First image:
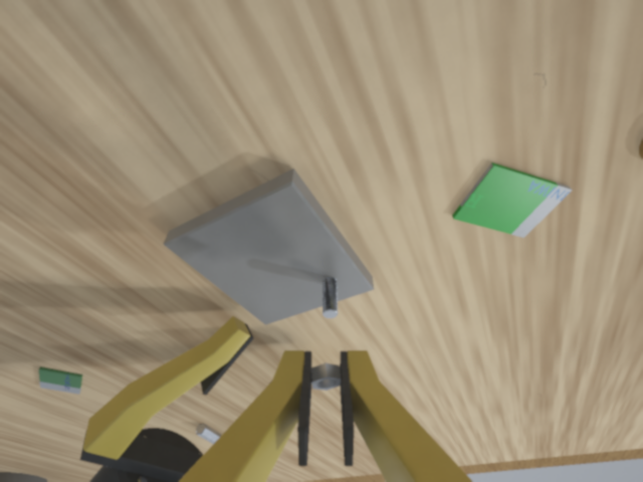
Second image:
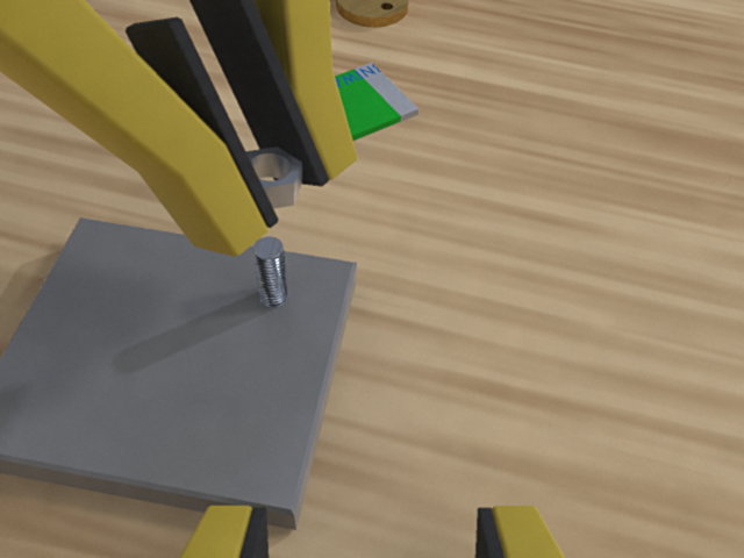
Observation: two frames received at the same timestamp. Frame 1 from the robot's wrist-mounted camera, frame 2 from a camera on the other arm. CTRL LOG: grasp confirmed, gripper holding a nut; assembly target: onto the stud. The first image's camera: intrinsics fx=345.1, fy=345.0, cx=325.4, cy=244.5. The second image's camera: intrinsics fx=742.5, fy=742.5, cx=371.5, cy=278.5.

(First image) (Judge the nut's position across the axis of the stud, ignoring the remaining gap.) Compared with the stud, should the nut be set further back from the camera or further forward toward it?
Further forward

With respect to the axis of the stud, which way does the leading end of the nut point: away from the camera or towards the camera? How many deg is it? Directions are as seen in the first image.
0 degrees

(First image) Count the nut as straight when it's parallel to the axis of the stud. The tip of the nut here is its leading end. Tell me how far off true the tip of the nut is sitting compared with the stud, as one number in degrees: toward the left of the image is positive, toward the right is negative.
7°

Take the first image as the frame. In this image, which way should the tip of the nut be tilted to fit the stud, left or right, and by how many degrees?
Right, 7 degrees
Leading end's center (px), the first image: [325, 369]
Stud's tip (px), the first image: [330, 314]
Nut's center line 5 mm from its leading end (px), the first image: [326, 383]
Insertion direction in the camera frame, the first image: [0.00, -0.71, 0.70]
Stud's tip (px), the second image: [268, 247]
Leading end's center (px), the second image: [269, 190]
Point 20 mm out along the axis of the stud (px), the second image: [259, 172]
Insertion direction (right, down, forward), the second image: [-0.04, 0.61, 0.79]
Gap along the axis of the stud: 19.8 mm
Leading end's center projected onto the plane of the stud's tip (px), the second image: [277, 264]
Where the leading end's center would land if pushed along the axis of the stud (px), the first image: [325, 320]

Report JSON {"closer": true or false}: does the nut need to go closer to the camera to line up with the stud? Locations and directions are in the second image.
{"closer": false}

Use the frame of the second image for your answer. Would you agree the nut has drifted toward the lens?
Yes
